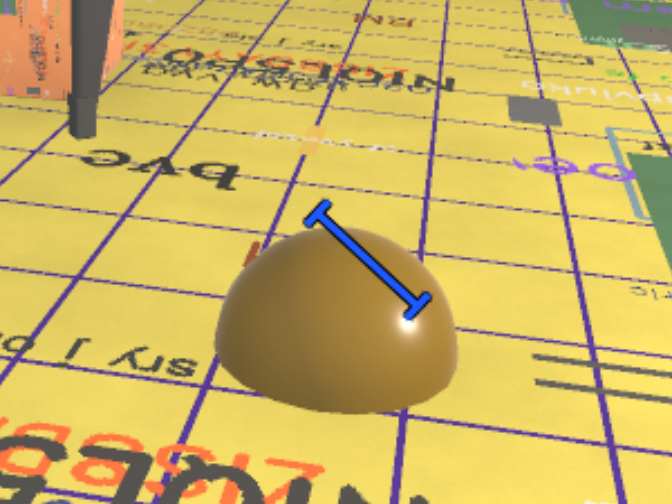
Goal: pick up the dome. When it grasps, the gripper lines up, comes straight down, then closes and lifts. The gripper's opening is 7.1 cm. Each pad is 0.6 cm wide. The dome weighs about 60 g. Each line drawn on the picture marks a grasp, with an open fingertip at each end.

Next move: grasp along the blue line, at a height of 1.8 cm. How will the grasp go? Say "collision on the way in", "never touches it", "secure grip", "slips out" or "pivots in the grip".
collision on the way in
